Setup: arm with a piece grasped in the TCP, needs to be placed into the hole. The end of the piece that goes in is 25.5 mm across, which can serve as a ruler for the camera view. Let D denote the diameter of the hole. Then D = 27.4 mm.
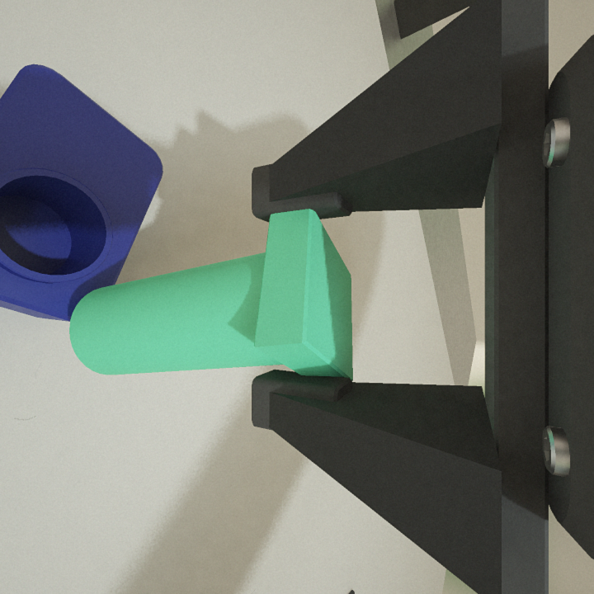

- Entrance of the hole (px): (54, 226)
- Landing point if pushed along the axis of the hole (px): (100, 328)
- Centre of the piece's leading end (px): (114, 330)
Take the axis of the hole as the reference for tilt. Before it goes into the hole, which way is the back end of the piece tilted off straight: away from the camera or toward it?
The back end is tilted 15° away from the camera.
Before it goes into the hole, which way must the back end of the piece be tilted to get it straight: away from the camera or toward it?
The back end must be tilted 15° toward the camera.
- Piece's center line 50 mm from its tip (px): (264, 309)
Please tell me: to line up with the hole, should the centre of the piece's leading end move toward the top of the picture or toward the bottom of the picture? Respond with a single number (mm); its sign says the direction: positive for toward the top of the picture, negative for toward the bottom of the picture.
30.7
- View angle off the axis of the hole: 19°
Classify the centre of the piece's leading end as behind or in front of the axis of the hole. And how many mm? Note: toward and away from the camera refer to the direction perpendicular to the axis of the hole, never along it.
Behind, 7.8 mm
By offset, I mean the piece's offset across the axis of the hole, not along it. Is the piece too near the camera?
No
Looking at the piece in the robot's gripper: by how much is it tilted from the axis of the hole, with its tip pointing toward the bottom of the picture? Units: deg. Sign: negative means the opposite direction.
6
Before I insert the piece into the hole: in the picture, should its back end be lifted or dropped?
Dropped
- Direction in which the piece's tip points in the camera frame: [-0.91, 0.14, 0.39]
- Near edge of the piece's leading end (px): (70, 340)
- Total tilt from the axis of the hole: 16°
